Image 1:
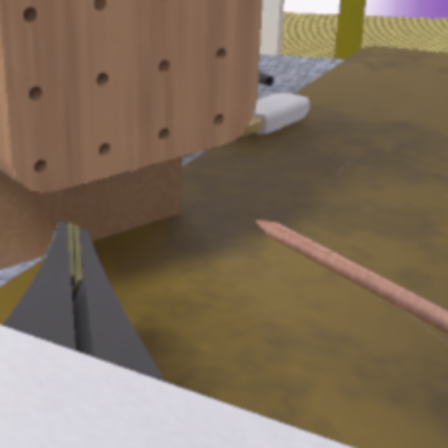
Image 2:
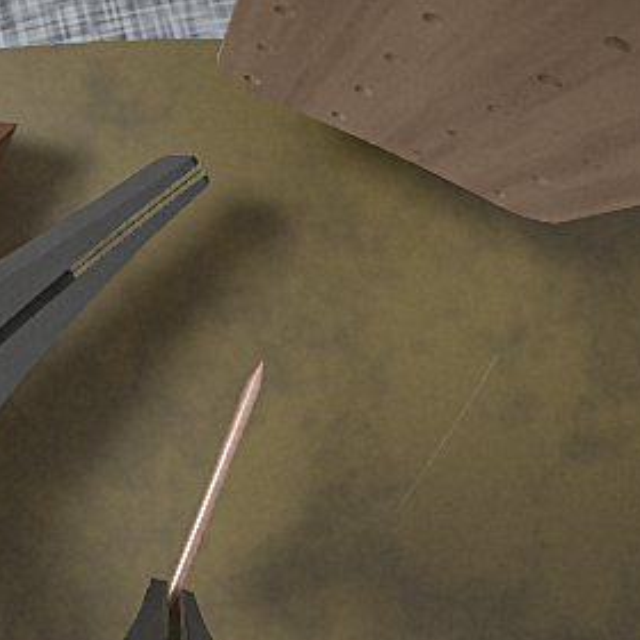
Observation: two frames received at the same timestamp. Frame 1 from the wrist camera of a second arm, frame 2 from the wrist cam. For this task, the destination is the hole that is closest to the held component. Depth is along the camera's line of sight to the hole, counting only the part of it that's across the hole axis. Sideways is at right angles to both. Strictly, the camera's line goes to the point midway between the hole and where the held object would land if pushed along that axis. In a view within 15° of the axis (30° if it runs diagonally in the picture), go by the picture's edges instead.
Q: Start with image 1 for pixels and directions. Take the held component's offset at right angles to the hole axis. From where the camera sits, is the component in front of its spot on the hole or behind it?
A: behind

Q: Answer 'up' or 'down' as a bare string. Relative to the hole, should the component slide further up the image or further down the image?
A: down

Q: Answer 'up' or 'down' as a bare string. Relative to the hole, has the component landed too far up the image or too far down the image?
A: up

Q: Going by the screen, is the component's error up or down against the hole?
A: The error is up on the screen.
